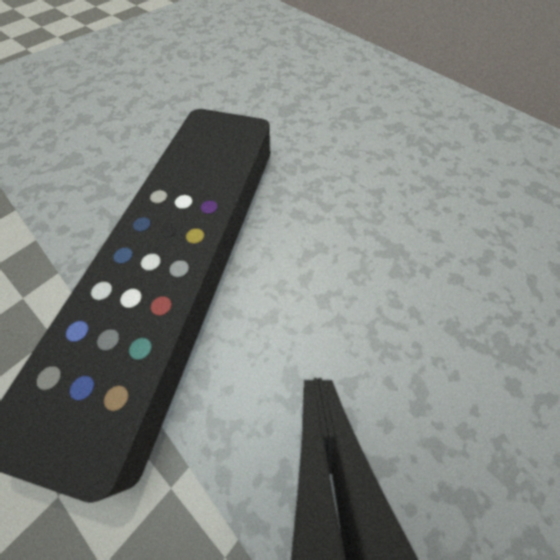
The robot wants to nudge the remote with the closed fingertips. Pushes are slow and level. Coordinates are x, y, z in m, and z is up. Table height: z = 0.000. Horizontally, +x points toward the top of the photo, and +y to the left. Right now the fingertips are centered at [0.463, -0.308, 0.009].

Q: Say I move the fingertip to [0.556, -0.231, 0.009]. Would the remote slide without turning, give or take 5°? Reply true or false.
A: false
